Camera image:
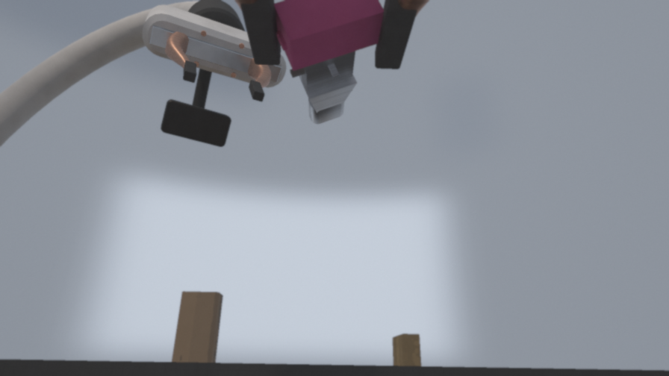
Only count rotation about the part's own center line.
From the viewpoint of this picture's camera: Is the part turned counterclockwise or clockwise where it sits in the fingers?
Counterclockwise
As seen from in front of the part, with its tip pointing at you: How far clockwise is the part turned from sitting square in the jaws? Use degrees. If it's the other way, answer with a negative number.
23
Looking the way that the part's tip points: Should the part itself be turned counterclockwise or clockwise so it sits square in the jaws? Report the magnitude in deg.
Clockwise, 23 degrees
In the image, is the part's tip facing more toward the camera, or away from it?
Away
